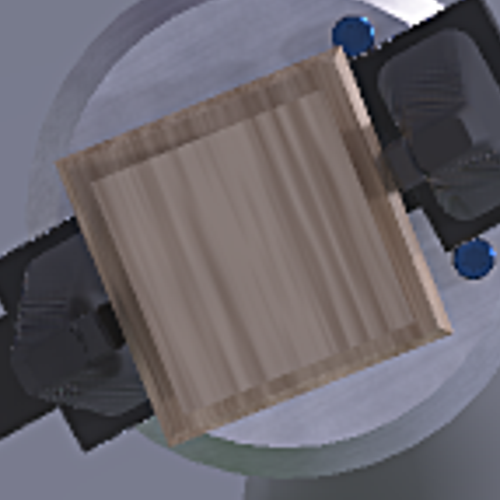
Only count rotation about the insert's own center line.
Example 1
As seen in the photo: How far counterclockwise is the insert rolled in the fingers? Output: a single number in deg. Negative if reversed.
-7
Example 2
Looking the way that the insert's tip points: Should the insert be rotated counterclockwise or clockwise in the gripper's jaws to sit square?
clockwise
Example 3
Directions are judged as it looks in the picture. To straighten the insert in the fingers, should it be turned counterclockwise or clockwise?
counterclockwise
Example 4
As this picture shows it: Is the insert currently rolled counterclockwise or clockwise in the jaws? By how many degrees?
clockwise, 7°
